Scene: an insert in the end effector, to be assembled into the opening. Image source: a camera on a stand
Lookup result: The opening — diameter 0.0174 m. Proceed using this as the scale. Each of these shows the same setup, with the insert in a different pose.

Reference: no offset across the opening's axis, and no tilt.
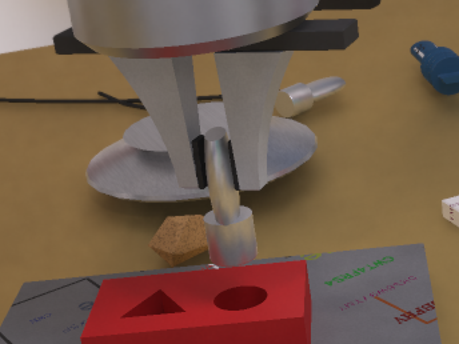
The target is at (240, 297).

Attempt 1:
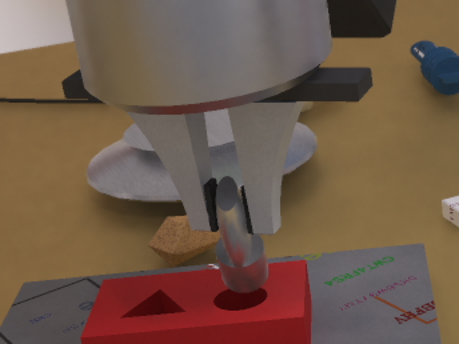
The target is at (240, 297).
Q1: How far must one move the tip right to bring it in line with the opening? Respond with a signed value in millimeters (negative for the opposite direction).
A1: -2.8

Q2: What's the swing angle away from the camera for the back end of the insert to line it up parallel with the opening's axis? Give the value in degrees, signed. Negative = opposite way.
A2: 28.9

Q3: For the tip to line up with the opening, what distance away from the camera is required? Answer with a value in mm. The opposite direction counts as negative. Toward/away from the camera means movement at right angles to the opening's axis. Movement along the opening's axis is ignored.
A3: -4.4

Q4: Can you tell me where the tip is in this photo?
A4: (245, 274)

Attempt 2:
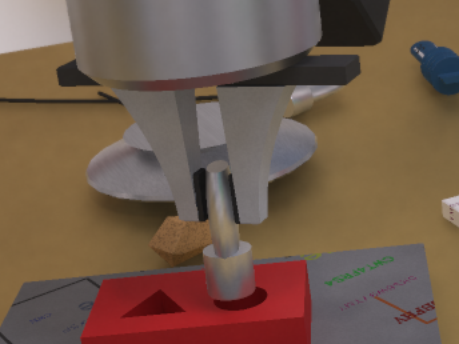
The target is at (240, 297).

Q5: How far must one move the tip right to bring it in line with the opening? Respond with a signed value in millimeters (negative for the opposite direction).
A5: 2.4

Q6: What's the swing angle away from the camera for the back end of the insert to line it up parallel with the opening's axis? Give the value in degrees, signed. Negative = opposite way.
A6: -3.5

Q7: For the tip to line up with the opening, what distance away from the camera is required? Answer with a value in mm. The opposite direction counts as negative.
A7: 4.4

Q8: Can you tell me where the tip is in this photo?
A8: (231, 291)

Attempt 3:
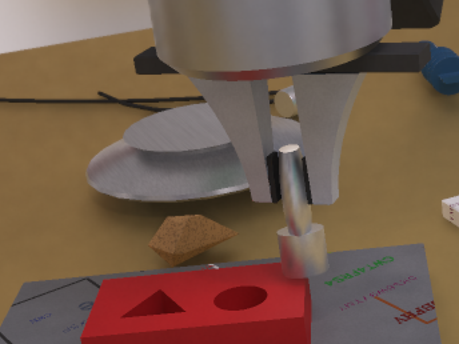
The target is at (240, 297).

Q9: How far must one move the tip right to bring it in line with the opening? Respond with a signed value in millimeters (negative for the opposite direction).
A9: -22.1

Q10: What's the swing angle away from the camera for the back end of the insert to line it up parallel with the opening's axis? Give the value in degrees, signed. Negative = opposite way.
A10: -9.2

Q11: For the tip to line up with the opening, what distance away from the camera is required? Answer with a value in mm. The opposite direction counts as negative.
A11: -8.6

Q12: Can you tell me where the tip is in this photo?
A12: (305, 271)
